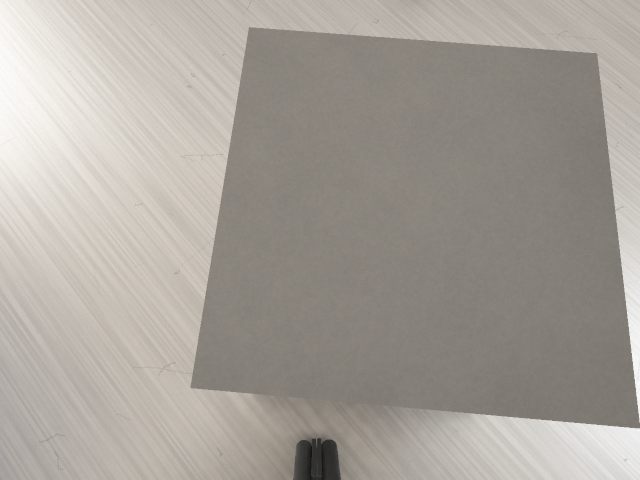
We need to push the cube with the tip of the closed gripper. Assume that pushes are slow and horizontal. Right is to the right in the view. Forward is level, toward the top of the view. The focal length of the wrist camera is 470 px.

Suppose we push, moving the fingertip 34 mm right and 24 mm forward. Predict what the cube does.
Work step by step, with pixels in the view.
The push goes from (316, 467) to (446, 365).
In the view, it goes mostly right.
The center of mass is at (389, 254). Projected to the push's height, it's at (374, 282).
The push's line passes below the center of mass.
Pushing right, below the center of mass, turns it counterclockwise.
Answer: It slides, and turns counterclockwise by about 25° (seen from above).
